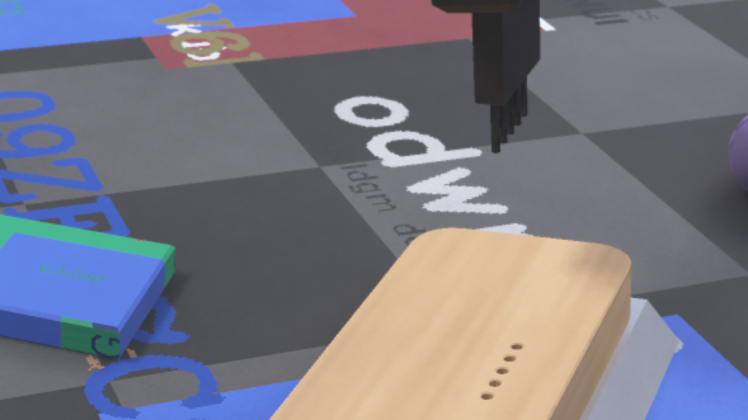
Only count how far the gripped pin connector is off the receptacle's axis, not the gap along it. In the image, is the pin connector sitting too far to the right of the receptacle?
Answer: Yes

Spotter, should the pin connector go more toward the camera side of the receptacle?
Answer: Yes

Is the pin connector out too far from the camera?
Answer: Yes
